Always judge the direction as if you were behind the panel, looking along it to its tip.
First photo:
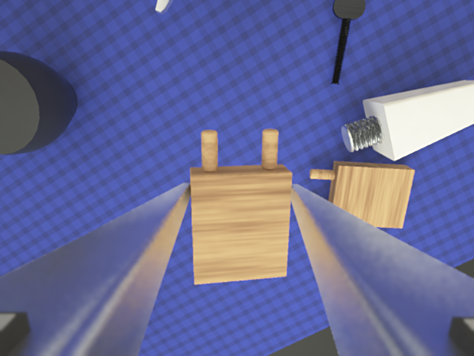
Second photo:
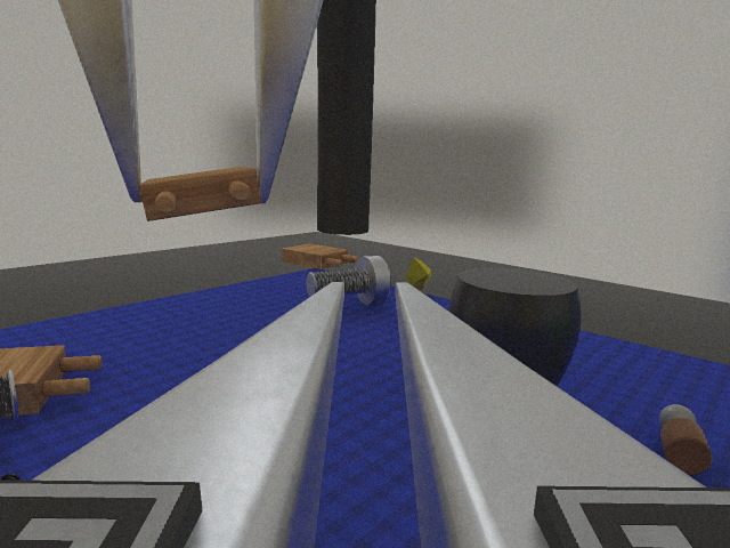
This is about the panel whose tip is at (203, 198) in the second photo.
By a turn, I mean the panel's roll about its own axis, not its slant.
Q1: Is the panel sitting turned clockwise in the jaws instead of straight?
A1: yes
